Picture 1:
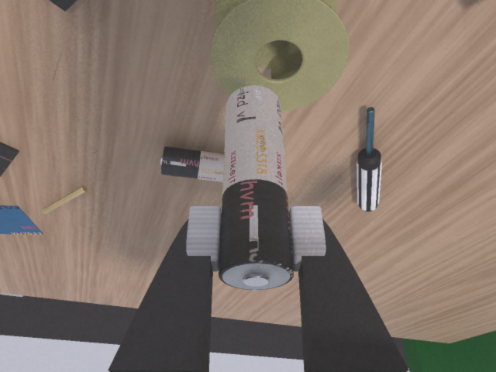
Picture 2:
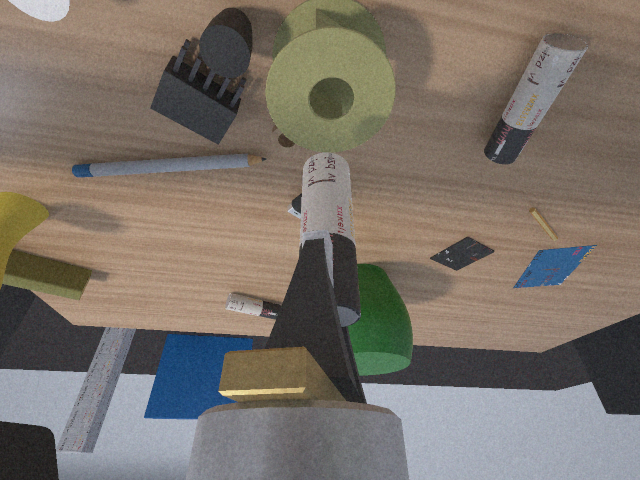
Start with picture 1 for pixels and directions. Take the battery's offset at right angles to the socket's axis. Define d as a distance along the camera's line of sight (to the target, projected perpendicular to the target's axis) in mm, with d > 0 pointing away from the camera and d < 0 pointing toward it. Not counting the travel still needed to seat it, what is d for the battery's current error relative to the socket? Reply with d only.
-6.4
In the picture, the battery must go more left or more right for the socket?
More right
